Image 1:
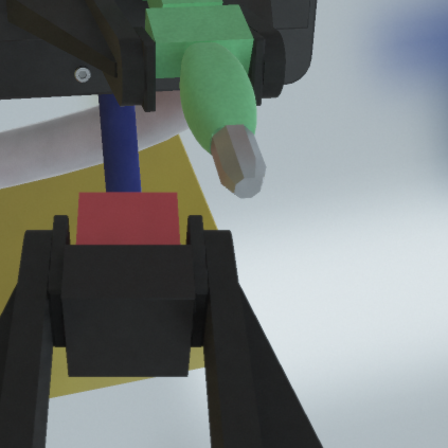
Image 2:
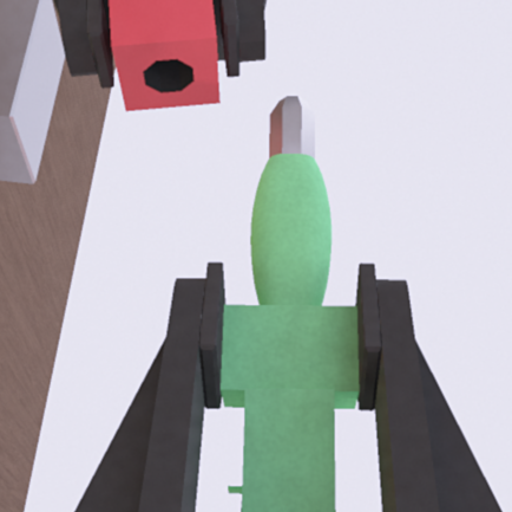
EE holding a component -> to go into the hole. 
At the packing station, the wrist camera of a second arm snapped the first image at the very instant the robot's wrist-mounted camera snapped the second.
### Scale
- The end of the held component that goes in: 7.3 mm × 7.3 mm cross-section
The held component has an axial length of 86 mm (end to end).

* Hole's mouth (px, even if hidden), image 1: [128, 227]
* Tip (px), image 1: [247, 188]
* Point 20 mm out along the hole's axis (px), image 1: [128, 152]
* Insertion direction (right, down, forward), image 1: [0.00, 0.74, -0.67]
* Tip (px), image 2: [292, 104]
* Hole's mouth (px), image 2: [168, 76]
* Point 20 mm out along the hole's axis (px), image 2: [178, 183]
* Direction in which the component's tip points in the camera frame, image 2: [0.02, -0.91, 0.40]
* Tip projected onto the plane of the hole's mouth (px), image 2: [290, 92]
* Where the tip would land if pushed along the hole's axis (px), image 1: [249, 198]

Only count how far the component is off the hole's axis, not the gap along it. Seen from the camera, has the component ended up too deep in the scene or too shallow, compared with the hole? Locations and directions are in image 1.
Too shallow

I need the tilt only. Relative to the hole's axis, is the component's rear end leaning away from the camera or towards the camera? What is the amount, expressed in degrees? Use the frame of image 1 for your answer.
1° towards

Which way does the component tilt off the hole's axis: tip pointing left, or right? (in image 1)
Right
